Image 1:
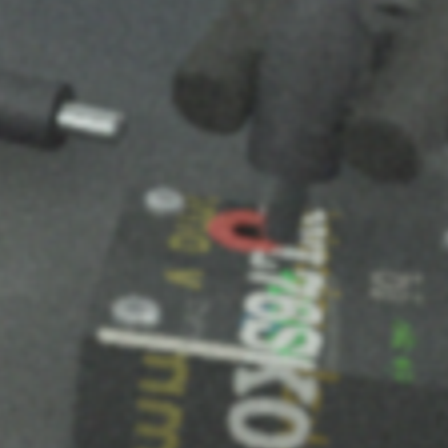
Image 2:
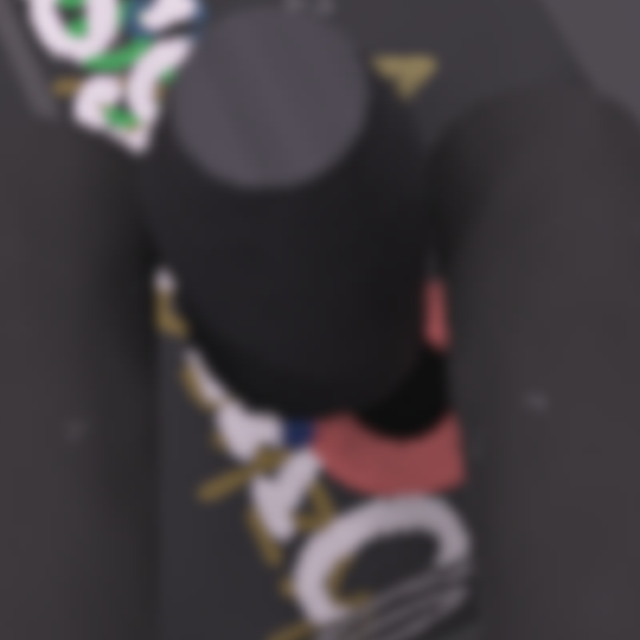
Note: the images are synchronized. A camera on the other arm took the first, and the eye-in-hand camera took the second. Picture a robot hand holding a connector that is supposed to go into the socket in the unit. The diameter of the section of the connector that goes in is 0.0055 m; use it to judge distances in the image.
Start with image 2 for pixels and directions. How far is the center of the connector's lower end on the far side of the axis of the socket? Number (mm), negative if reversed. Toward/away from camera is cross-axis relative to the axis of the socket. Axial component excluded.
1
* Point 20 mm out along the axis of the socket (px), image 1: (271, 87)
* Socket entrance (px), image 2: (399, 385)
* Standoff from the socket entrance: 0 mm
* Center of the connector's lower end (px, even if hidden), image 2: (321, 373)
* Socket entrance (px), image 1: (252, 231)
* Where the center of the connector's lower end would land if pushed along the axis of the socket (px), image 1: (277, 242)
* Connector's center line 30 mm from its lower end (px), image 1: (319, 21)
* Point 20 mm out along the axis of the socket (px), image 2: (406, 240)
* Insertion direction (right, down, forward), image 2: [0.01, 0.54, 0.84]
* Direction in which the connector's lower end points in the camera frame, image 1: [-0.09, 0.87, 0.48]
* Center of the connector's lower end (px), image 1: (278, 241)
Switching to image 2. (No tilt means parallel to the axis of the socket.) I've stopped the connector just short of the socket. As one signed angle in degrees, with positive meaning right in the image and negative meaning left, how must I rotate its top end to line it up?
3°
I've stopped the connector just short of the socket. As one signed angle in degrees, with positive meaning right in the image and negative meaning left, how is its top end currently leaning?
-3°
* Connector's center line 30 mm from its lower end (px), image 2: (277, 140)
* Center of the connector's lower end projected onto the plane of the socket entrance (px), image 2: (321, 374)
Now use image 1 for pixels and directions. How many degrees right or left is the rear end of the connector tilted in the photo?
3° right.
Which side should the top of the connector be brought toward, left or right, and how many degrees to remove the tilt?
Left, 3°
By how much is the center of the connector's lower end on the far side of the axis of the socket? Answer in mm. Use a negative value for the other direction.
-2
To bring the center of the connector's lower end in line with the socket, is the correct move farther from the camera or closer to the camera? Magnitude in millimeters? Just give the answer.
Farther, 2 mm
